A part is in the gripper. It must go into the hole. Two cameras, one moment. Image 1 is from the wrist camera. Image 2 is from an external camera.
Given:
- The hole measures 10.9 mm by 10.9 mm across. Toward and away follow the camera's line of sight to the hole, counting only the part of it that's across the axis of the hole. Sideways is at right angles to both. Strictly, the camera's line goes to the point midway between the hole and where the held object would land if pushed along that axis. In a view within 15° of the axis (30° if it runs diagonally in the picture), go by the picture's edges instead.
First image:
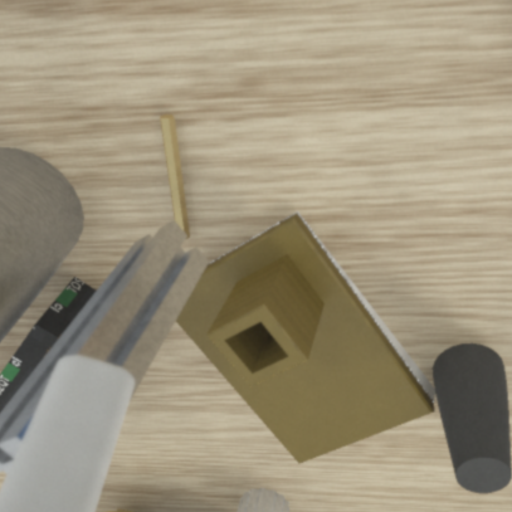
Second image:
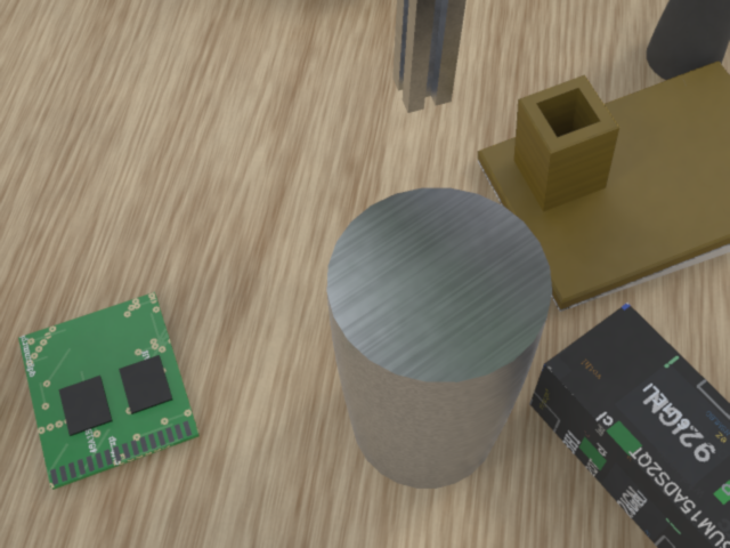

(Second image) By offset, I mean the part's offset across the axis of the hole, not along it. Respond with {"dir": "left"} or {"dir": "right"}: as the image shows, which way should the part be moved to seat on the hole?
{"dir": "right"}
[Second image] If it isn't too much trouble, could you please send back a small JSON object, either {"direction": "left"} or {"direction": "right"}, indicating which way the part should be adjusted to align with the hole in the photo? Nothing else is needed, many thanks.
{"direction": "right"}
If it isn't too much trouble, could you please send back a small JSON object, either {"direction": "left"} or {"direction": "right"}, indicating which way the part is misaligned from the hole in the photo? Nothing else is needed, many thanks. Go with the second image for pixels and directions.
{"direction": "left"}
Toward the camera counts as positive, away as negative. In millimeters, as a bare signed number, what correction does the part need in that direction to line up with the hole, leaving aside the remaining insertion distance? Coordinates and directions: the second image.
-5.8
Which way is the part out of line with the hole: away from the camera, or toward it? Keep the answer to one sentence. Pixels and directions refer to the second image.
It is out of line toward the camera.
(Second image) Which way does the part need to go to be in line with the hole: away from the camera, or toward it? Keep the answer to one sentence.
It needs to go away from the camera.
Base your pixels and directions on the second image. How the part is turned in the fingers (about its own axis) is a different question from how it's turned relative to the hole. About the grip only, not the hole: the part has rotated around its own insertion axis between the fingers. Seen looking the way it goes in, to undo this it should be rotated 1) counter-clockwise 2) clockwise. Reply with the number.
1
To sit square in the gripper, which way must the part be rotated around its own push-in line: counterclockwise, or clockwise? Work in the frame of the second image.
It must be rotated counterclockwise, by 28 degrees.
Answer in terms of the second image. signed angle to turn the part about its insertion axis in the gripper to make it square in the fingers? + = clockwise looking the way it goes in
-28°
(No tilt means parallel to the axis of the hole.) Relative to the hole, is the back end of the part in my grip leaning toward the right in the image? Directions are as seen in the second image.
Yes
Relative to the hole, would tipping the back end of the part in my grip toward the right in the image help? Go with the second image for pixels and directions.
No
